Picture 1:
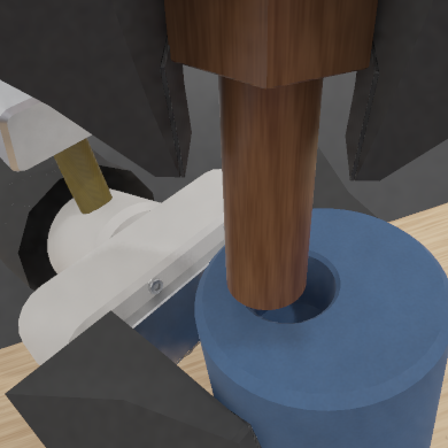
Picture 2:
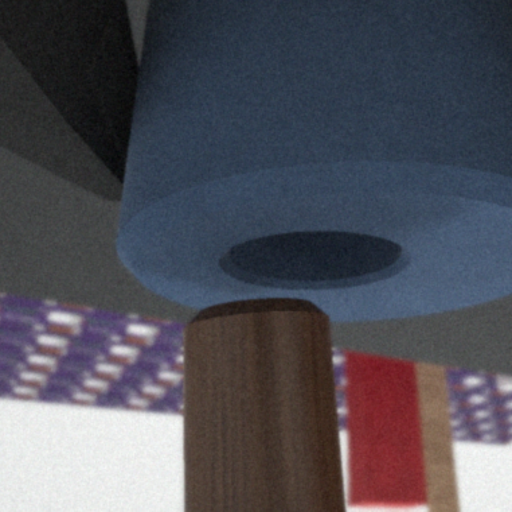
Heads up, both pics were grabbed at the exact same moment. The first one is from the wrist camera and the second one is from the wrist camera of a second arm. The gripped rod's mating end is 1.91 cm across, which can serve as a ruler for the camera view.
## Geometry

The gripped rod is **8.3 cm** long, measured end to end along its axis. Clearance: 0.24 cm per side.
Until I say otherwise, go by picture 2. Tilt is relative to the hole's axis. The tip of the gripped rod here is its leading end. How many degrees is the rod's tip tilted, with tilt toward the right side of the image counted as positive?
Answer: -4°
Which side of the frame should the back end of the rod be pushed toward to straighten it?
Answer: Left
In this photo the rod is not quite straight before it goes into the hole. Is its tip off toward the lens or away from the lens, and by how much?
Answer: Toward the lens, 4°
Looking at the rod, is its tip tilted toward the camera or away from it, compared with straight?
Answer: toward
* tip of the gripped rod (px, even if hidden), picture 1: (266, 284)
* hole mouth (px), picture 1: (289, 282)
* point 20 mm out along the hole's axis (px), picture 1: (284, 223)
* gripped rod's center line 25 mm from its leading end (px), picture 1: (268, 203)
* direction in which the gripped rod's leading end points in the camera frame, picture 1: [-0.03, 0.82, 0.57]
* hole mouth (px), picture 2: (315, 264)
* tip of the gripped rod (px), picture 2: (257, 309)
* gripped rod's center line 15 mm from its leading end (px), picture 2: (262, 430)
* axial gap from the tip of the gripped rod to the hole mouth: 6 mm
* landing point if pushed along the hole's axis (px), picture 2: (258, 266)
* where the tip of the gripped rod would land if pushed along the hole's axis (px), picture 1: (268, 301)
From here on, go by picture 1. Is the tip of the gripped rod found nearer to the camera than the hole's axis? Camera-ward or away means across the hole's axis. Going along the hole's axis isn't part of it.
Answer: yes
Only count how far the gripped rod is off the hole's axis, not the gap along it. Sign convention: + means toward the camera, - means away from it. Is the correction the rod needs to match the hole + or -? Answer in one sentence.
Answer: The correction is -.
